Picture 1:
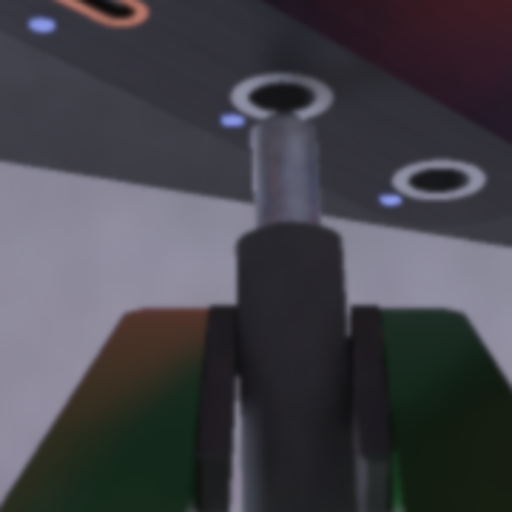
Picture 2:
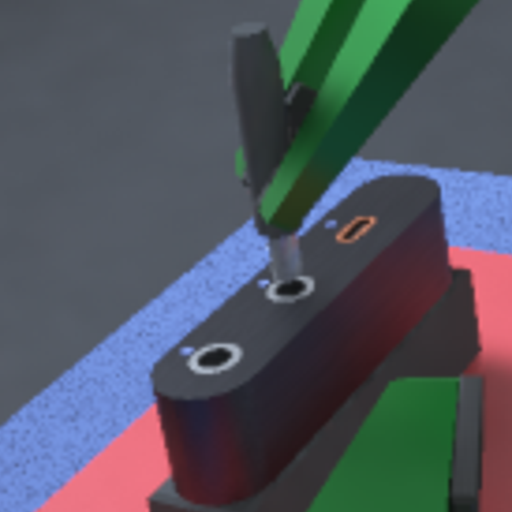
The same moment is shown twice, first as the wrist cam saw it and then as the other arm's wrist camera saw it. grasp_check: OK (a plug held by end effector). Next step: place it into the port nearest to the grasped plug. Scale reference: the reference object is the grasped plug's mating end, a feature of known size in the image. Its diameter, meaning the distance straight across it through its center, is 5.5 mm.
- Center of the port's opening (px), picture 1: (282, 97)
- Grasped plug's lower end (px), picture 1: (283, 122)
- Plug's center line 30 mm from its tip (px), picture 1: (300, 482)
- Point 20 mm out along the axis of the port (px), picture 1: (281, 322)
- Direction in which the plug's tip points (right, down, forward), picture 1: [-0.05, -0.81, 0.59]
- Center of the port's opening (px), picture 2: (290, 288)
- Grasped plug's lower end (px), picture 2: (288, 277)
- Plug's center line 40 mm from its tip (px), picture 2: (256, 79)
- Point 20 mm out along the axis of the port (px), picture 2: (273, 191)
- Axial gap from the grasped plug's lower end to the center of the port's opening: 2.4 mm
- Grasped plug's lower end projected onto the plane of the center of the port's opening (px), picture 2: (290, 289)
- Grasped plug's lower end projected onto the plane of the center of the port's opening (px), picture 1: (283, 97)
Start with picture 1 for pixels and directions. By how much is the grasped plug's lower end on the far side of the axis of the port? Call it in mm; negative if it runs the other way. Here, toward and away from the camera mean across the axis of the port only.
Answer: 0.1
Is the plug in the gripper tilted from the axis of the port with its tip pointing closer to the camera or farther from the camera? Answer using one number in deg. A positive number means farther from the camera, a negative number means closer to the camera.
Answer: 0
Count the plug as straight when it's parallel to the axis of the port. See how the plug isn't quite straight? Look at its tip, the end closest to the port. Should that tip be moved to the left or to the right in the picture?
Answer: Right
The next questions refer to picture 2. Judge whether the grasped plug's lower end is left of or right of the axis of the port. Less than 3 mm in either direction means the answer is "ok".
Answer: ok
